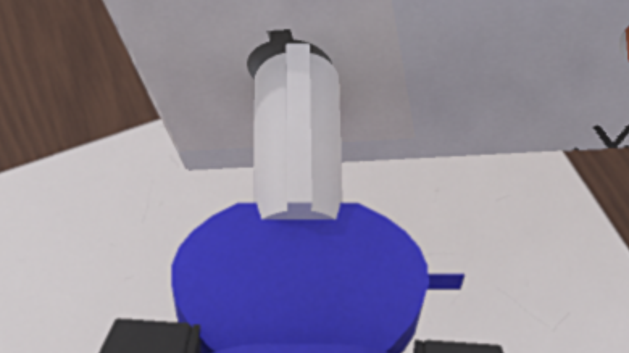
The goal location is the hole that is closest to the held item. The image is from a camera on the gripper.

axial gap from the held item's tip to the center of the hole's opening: 1 mm
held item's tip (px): [296, 77]
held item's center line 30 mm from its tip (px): [298, 282]
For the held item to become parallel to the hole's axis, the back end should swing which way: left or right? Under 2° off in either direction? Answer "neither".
left
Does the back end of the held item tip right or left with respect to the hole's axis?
right
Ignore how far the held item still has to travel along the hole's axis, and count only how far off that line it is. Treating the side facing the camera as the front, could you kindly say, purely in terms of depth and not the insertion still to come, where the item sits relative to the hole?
Behind it
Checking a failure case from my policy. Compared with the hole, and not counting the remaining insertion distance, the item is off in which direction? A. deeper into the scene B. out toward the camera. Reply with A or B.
A
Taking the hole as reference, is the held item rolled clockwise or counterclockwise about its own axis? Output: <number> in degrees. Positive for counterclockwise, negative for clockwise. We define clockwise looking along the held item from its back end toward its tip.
-12
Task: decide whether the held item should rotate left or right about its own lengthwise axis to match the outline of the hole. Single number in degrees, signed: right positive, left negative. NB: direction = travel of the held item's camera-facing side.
-12
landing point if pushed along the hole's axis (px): [297, 73]
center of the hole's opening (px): [289, 67]
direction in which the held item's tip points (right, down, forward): [0.00, -0.89, 0.46]
